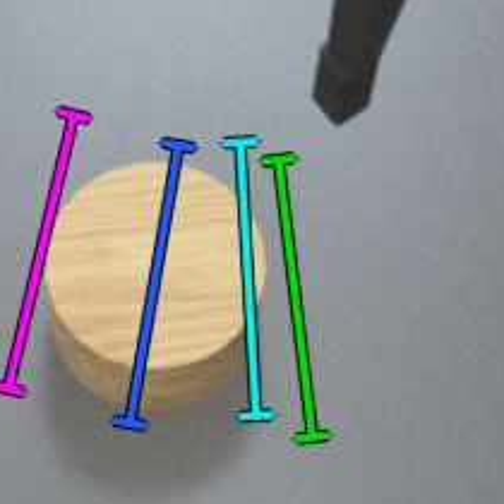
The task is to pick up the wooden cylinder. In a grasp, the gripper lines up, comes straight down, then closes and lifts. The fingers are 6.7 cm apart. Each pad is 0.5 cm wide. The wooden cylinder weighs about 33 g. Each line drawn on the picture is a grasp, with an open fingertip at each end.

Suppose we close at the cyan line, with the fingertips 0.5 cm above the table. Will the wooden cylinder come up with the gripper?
No.
